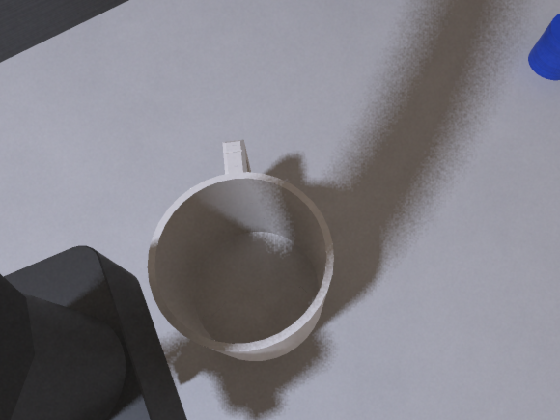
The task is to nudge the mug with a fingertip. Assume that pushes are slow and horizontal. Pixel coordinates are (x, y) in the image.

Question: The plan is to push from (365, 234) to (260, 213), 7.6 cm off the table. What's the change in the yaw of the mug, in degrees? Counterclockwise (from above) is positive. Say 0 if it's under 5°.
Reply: 21
